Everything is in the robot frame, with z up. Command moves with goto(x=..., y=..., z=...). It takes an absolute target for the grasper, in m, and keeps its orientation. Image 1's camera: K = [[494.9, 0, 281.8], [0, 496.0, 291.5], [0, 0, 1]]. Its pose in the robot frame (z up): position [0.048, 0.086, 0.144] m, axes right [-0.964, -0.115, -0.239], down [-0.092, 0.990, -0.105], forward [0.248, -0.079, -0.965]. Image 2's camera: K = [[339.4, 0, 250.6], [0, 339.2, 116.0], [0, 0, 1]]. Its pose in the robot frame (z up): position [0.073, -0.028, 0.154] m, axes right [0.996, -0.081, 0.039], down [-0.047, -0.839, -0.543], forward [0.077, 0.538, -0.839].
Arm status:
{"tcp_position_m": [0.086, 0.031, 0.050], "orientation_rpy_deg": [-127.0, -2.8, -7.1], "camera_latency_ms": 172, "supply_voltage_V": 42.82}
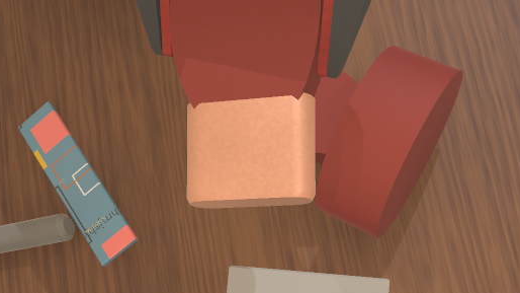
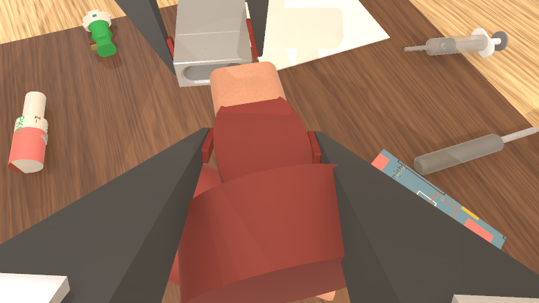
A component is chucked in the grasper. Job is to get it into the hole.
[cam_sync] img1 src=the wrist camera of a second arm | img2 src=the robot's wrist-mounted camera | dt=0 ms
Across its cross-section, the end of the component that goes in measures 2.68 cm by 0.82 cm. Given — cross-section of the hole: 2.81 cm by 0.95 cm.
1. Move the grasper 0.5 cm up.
goto(x=0.086, y=0.031, z=0.055)
